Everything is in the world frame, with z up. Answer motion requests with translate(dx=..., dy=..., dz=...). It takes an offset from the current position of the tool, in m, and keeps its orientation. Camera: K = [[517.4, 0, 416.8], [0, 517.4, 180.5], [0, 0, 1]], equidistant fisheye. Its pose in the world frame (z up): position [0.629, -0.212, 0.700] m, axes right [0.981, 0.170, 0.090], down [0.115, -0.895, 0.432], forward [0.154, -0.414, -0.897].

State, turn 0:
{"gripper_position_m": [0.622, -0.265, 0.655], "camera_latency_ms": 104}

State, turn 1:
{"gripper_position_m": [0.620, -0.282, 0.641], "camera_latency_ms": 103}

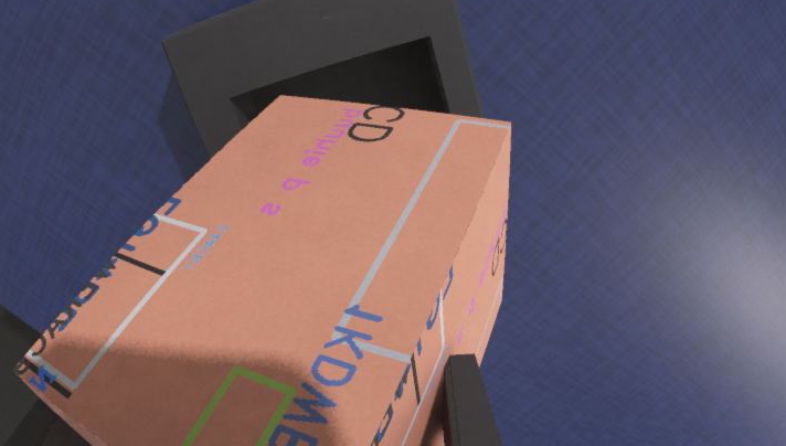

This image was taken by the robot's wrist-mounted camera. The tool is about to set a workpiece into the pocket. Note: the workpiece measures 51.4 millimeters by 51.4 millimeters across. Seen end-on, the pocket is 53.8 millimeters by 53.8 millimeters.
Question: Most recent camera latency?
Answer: 103 ms
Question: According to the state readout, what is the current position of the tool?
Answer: [0.620, -0.282, 0.641]
